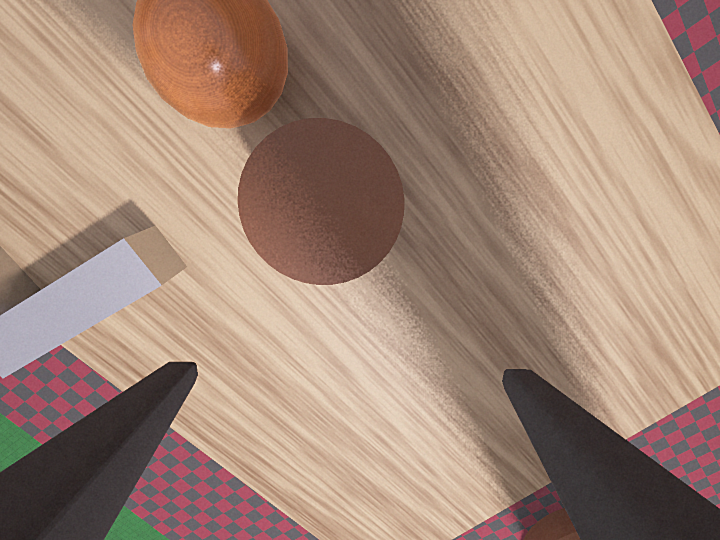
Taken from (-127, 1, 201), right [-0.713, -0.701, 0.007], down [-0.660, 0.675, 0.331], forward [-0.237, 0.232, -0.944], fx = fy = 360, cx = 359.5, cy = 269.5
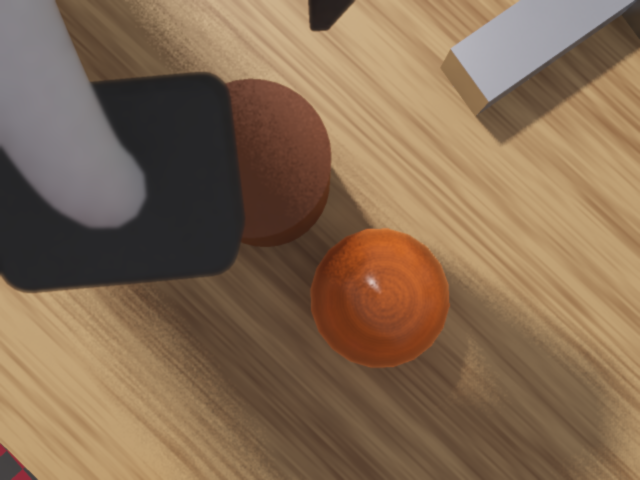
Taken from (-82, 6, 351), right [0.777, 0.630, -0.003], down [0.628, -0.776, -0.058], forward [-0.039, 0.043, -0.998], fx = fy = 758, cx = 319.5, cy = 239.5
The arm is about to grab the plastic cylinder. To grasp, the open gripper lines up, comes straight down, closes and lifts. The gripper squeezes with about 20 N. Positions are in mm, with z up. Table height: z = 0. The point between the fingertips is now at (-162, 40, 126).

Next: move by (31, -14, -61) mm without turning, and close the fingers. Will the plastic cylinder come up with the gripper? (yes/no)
yes
